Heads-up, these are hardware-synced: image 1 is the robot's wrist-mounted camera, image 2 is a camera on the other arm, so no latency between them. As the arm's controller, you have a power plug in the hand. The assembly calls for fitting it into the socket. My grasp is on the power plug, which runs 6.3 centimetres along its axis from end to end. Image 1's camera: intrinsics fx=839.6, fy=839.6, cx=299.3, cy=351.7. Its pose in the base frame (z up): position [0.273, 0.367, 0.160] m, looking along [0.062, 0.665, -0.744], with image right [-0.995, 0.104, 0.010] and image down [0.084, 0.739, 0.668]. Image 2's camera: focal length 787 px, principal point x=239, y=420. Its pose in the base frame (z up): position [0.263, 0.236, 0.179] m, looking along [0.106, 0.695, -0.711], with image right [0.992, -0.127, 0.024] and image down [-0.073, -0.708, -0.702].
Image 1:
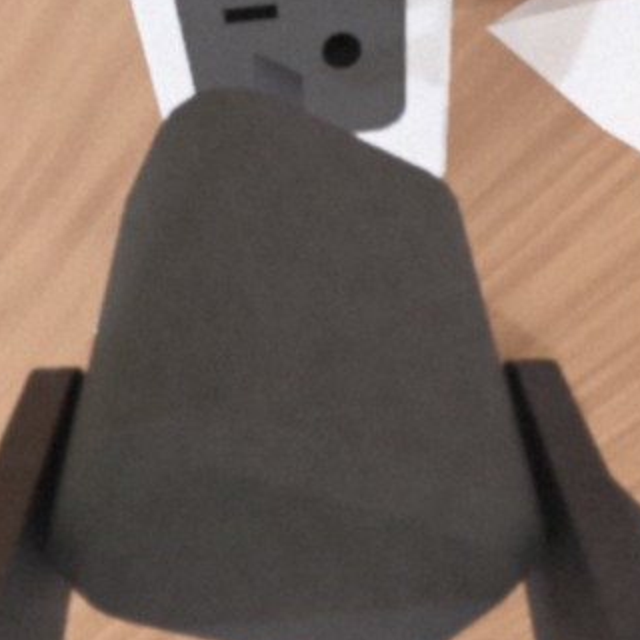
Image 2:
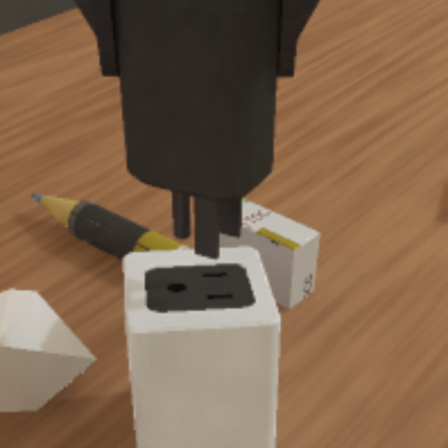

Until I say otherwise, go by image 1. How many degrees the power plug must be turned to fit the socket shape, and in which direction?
33.9° counterclockwise

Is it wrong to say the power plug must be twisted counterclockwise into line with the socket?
No

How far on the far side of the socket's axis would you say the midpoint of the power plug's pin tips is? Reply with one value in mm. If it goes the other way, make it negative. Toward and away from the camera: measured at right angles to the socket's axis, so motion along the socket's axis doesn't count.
3

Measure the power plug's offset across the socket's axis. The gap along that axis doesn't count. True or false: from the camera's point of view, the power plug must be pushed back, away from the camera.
False

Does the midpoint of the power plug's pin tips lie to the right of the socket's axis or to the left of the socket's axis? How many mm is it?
Left, 1 mm

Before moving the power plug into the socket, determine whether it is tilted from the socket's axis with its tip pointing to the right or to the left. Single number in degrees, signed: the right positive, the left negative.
0.3

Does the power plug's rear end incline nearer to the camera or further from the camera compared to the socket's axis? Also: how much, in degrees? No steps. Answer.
Nearer, 5.1°
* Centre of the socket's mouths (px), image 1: x=296, y=55
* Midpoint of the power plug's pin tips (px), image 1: x=290, y=128
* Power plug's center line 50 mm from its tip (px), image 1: x=295, y=445
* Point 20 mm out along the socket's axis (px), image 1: x=300, y=149
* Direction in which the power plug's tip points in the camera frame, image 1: [-0.02, -0.71, 0.71]
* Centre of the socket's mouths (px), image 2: x=198, y=286
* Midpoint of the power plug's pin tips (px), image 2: x=201, y=241
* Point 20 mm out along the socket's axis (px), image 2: x=196, y=216
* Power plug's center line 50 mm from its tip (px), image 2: x=197, y=41
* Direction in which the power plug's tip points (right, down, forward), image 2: [-0.02, 0.74, 0.67]
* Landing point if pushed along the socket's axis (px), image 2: x=202, y=281
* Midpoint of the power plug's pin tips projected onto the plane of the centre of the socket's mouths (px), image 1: x=288, y=75

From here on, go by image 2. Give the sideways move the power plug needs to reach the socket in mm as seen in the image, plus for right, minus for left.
-1 mm

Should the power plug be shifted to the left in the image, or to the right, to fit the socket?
It should be shifted to the left.
